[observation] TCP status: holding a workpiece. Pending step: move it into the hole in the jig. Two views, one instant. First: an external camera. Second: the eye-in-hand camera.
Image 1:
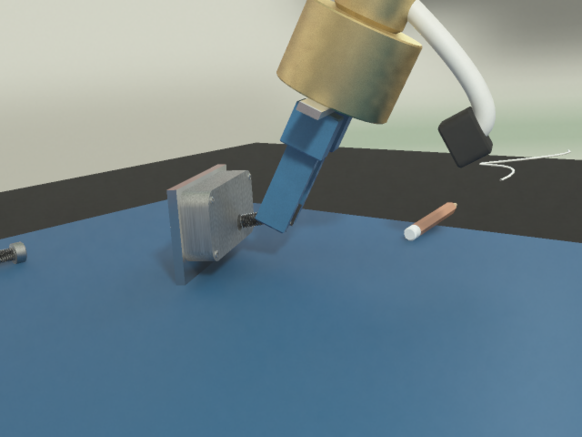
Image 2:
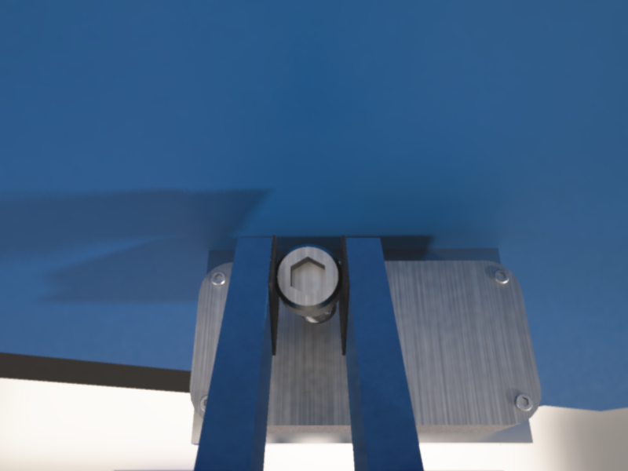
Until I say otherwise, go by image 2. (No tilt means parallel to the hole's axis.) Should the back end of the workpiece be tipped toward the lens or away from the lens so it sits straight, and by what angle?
Away from the lens, 7°
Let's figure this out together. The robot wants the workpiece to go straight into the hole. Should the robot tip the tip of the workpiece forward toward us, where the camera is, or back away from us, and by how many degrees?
Forward toward us, 7 degrees.
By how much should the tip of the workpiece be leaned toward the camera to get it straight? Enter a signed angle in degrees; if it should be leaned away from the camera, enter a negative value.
7°
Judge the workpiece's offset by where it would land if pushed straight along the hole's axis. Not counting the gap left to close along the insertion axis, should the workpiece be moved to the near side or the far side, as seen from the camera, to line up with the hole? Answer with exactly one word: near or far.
far
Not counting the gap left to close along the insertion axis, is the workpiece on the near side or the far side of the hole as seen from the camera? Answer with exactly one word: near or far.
near
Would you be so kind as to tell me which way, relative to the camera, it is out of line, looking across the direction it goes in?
Toward the camera
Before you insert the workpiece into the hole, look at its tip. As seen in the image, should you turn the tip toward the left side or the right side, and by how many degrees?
The left side, 3 degrees
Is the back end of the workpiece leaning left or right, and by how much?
Left, 3°
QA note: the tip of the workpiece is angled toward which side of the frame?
Right
